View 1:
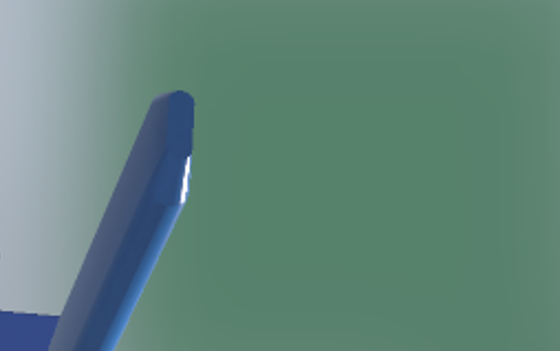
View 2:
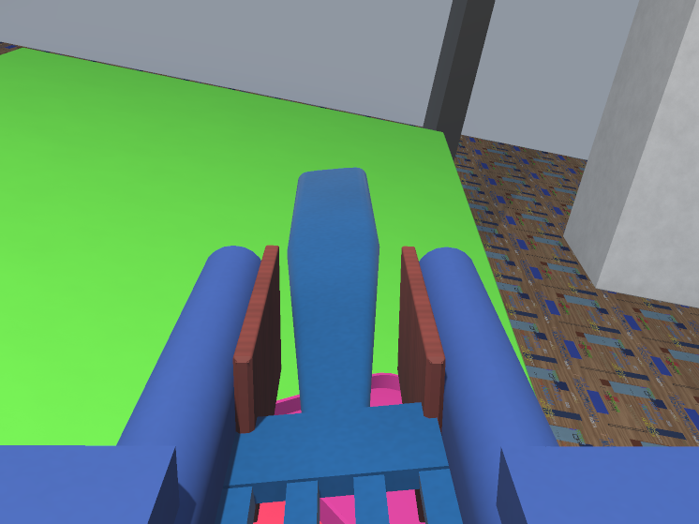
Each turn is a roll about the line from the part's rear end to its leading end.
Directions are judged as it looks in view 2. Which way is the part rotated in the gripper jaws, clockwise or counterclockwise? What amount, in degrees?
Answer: Counterclockwise, 5 degrees

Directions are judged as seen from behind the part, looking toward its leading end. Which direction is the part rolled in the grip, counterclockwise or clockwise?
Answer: Counterclockwise

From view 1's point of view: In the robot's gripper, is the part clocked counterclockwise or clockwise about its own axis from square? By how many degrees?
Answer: Clockwise, 5 degrees
